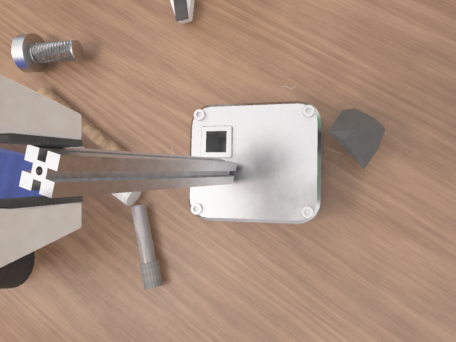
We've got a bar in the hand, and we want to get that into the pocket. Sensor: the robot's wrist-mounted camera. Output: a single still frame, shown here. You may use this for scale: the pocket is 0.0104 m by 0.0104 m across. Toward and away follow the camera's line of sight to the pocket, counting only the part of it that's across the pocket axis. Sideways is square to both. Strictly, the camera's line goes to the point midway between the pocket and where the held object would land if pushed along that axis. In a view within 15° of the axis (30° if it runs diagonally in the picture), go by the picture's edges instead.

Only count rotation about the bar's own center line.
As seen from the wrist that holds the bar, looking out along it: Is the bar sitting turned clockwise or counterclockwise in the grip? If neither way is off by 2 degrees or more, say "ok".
Clockwise
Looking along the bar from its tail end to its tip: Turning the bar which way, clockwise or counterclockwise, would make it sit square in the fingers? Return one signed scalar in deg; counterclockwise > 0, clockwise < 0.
15
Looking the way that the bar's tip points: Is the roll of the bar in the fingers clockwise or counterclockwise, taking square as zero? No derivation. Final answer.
Clockwise
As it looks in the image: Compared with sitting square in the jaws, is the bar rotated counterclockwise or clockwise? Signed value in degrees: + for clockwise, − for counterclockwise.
15
